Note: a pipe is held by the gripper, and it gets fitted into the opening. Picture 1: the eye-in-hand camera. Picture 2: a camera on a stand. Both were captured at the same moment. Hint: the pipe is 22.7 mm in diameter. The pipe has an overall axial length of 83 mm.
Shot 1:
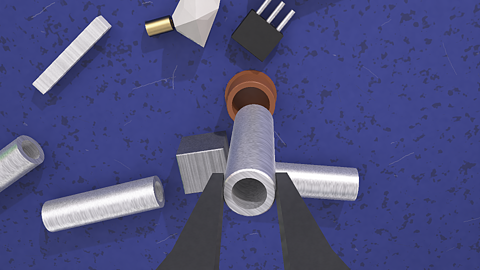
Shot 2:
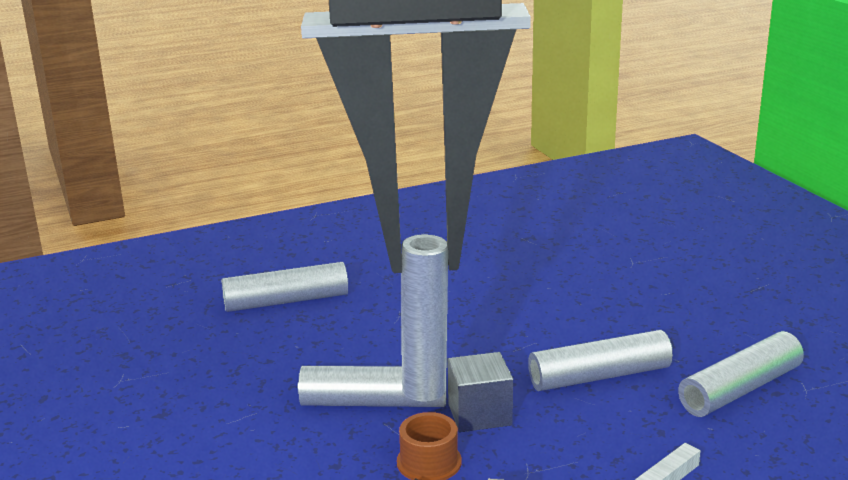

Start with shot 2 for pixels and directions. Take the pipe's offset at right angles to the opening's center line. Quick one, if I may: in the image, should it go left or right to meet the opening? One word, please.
right
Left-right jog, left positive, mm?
-1.7 mm
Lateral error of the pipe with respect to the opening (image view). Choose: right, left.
Left
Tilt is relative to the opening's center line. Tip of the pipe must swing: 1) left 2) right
2
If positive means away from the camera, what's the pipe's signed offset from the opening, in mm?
+3.3 mm
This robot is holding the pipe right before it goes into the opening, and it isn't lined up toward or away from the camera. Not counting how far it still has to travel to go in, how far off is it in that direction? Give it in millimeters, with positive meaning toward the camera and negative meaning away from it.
-3.3 mm
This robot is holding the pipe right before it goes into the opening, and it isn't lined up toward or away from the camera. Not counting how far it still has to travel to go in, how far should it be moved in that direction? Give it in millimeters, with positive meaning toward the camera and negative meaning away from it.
+3.3 mm
